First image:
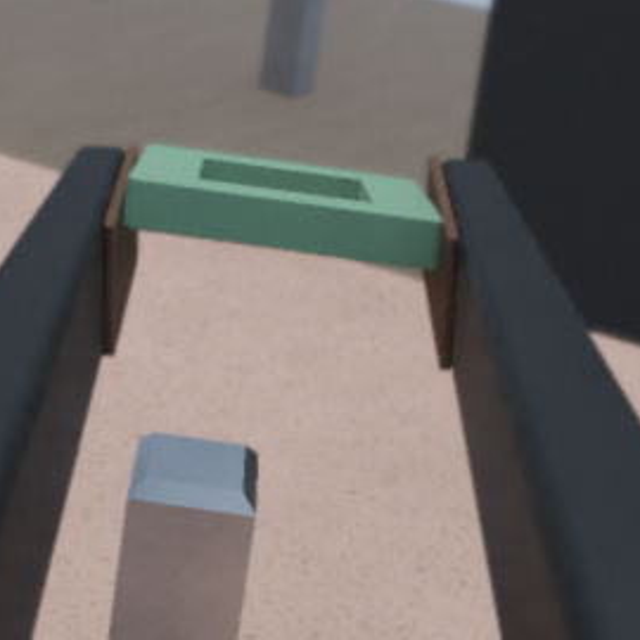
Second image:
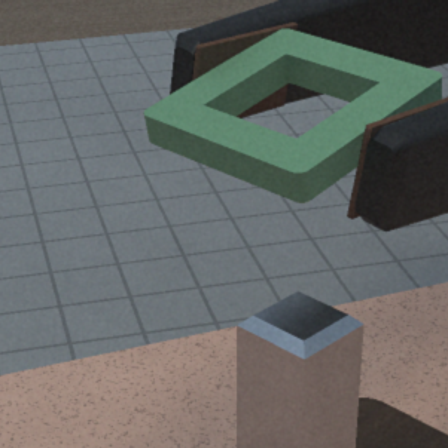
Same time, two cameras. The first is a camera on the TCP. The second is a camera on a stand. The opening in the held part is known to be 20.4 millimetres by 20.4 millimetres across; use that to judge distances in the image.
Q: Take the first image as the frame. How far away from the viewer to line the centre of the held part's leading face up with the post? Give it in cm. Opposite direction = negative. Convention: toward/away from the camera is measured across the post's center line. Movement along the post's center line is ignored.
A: 0.29

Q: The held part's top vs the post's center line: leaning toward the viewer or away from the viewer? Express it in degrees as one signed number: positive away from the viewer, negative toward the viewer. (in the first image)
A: 10.1

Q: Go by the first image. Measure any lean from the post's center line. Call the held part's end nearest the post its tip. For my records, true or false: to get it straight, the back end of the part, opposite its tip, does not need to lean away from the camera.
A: True

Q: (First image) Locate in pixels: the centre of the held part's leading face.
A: [277, 224]

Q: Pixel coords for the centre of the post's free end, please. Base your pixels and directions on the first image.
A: [197, 460]

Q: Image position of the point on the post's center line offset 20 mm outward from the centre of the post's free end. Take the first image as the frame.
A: [218, 312]

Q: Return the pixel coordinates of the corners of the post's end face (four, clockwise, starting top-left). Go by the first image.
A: [155, 431], [245, 444], [242, 491], [146, 477]

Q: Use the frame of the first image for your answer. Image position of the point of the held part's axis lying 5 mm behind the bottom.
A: [283, 183]

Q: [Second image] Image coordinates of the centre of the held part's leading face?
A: [293, 123]

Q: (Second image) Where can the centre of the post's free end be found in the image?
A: [300, 315]

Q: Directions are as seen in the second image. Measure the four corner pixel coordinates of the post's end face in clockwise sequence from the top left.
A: [252, 315], [297, 291], [348, 314], [303, 340]

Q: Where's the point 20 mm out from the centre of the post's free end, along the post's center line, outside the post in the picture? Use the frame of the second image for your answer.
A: [304, 213]

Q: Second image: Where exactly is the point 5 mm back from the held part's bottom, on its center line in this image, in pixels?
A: [291, 96]

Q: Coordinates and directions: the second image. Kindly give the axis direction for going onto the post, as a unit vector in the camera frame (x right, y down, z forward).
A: [0.02, 0.84, 0.55]

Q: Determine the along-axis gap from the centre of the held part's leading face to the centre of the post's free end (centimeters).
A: 3.35 cm

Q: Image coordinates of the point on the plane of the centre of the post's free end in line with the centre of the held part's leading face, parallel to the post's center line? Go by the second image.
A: [288, 297]

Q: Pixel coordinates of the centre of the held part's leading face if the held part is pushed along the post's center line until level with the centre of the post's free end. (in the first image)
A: [240, 478]

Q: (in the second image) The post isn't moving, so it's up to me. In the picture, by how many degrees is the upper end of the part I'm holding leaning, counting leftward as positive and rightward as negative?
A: 6.4°

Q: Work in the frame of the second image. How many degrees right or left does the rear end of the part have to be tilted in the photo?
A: 6.4° right.

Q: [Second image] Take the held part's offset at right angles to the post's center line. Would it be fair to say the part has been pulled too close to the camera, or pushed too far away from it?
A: pushed

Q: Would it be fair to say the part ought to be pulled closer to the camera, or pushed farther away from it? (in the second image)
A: pulled

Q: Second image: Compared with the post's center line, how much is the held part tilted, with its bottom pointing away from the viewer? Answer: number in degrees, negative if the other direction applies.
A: 7.8

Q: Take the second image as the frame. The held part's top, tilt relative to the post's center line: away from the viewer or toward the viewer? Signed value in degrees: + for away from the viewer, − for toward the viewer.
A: -7.8
